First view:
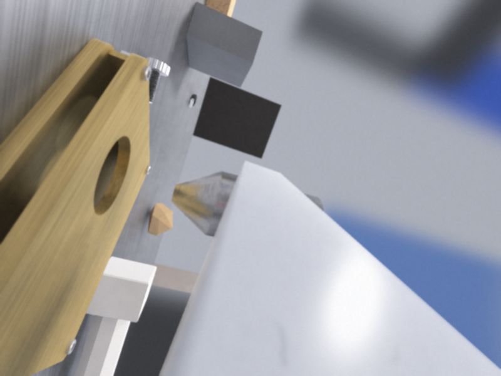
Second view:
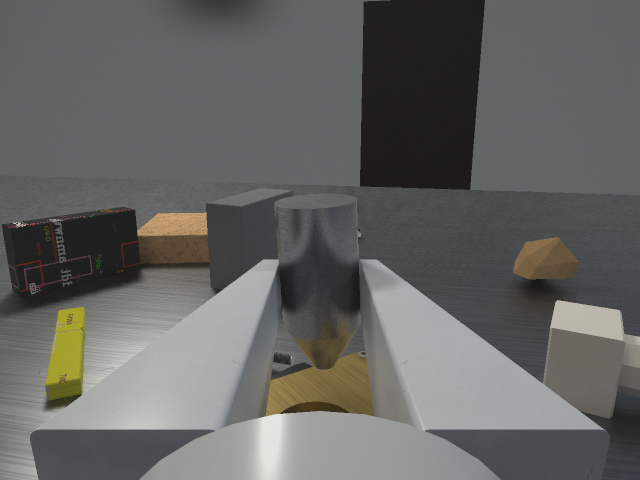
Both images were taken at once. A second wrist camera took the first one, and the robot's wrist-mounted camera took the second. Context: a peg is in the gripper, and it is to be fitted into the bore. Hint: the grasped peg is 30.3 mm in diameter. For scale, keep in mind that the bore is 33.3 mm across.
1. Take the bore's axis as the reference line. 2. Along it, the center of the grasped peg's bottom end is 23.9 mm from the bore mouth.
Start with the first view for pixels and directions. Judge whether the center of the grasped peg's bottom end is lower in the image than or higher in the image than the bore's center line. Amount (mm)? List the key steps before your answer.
Tip at [174, 192], bore at [114, 175]
Gap along the axis ≈ 23.9 mm
Pushed straight in, it lands at [119, 176]
Its miss has a component of 0.1 px down in the image
Scale that way ≈ 2.41 px/mm
Offset = 0.1 / 2.41 = 0.0 mm
Answer: 0.0 mm
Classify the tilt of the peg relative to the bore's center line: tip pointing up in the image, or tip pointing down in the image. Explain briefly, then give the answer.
Tip at [174, 192]
20 mm back along its center line: [217, 203]
If it were straight, that would be at [216, 205]
The difference has a component of 1.9 px up in the image
At about 2.15 px/mm, that's 1.9 / 2.15 = 0.9 mm
Its tail end leans asin(0.9 / 20) = 3° that way, so its tip points down in the image
Answer: Down
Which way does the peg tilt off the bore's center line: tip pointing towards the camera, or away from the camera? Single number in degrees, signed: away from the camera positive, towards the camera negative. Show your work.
If it were straight, the peg would be seen about 87° from end-on
It's seen about 85° from end-on
Its tail end leans 87 - 85 = 2° towards the camera, so its tip points away from the camera
Answer: 2
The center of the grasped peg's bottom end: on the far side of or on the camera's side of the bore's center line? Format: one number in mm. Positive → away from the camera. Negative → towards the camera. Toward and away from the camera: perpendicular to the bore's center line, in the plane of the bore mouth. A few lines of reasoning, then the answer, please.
The first view: tip at [174, 192], bore at [114, 175]
The second view: tip at [324, 364], bore at [315, 425]
Let g be the gap along the axis, d the offset away from the first view's camera, and s the offset downward in the first view
s ≈ 0.0 mm
In the first view it looks 25.0 mm out along the axis: 0.96 g + 0.27 d = 25.0
In the second view it looks 3.8 mm across the axis (right is positive): 0.54 d + 0.84 s = 3.8
Solving: g = 24.1 mm, d = 7.0 mm
Answer: 7.0
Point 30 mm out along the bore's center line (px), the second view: [314, 357]
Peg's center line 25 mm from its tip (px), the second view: [321, 306]
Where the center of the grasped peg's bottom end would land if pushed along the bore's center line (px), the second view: [324, 416]
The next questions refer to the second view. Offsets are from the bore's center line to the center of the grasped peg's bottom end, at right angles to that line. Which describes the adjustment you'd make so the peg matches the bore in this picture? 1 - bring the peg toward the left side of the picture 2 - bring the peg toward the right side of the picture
1
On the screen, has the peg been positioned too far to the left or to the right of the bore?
It has been positioned too far to the right.
